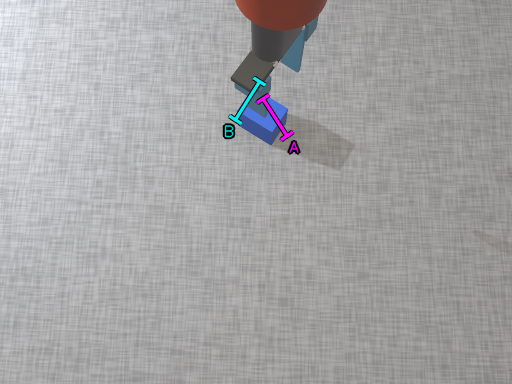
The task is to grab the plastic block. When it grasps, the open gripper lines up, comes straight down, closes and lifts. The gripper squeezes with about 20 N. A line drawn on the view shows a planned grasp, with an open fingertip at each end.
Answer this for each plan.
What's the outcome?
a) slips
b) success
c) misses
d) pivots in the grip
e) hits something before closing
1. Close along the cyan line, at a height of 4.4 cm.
c
